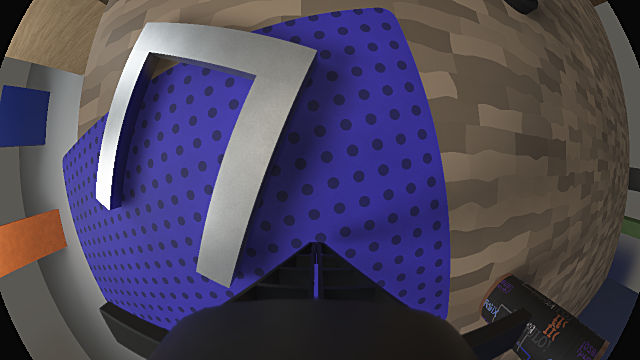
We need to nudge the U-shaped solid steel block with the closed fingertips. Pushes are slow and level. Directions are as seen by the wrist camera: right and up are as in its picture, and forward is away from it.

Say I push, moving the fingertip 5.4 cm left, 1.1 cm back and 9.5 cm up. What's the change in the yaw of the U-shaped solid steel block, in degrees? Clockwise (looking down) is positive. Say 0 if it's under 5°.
-20

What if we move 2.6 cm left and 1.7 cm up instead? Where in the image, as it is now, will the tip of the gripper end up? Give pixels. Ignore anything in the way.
[269, 217]
